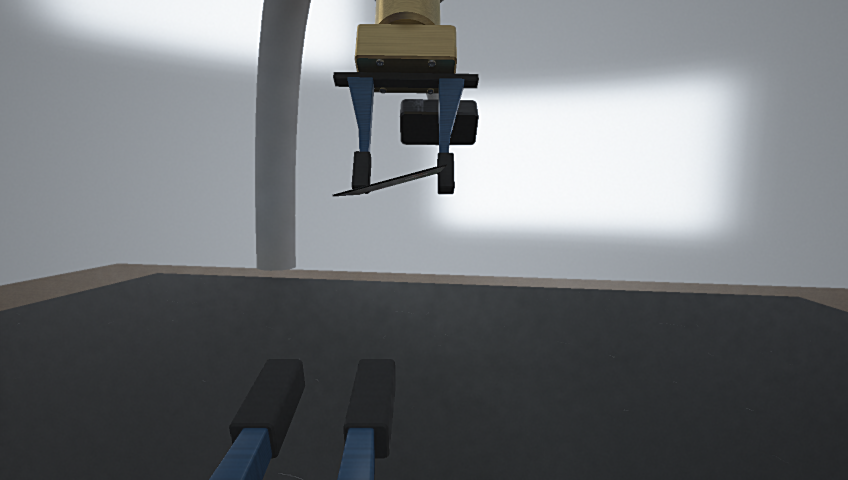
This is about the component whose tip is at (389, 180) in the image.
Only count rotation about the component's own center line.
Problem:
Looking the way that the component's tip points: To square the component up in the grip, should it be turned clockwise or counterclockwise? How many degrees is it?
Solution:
15.7° counterclockwise

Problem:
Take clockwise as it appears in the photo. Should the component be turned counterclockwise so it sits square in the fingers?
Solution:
no

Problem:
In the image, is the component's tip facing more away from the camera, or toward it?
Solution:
toward
